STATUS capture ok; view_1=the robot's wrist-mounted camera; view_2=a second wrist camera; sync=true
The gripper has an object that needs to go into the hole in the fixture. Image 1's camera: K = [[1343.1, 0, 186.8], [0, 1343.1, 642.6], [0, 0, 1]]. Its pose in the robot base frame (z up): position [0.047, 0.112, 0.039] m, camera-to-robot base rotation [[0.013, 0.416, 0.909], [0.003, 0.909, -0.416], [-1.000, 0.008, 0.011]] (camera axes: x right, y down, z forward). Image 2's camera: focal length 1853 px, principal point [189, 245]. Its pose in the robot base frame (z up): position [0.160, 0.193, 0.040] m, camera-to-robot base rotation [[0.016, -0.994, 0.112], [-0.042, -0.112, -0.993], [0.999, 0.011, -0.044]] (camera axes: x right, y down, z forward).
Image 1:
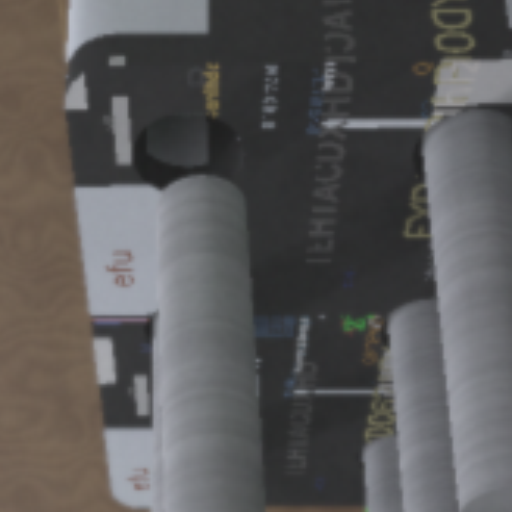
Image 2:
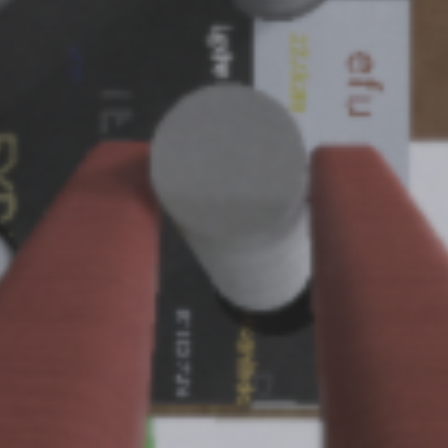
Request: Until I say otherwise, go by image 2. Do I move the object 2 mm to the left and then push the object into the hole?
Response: Not yet. That move goes the wrong way. Move the object 2 mm to the right. Then guide it straight in.
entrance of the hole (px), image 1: [188, 156]
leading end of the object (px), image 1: [200, 208]
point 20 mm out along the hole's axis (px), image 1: [188, 277]
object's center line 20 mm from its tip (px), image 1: [206, 334]
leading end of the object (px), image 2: [260, 257]
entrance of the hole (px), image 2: [274, 272]
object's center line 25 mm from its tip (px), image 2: [251, 230]
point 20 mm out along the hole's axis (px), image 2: [274, 253]
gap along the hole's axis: 8 mm
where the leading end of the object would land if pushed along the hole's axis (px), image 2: [260, 265]
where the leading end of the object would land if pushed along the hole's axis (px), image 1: [200, 160]
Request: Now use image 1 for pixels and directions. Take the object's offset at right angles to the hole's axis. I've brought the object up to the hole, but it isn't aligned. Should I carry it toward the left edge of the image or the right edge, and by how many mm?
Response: The left edge, 2 mm
